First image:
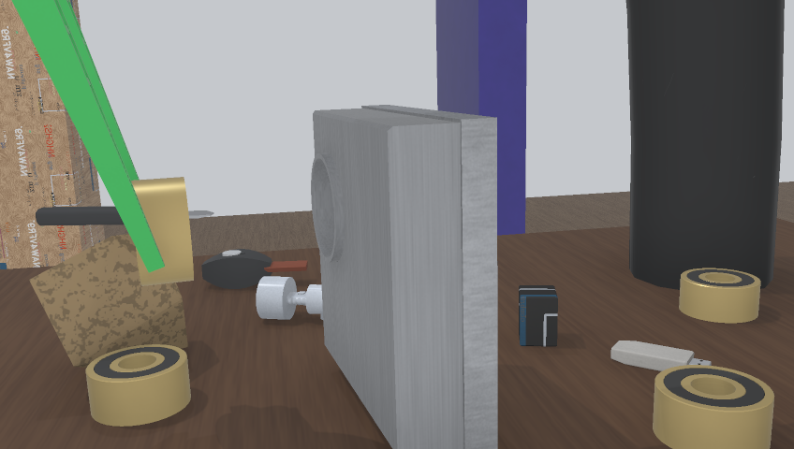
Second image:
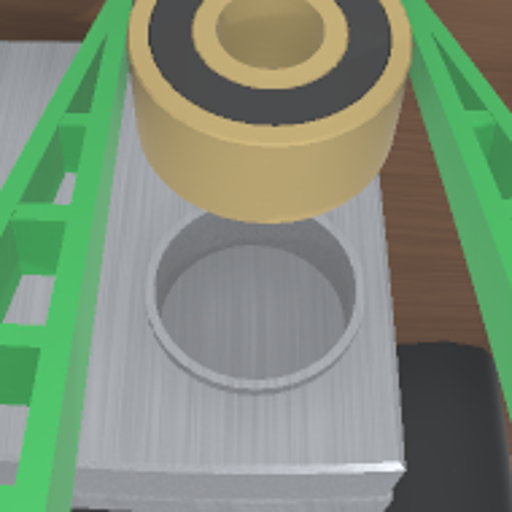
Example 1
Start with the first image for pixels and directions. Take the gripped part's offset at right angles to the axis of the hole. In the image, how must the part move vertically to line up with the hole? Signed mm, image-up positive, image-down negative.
+3 mm
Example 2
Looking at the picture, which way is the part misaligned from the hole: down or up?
Down
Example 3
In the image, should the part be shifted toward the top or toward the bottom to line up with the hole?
Toward the top
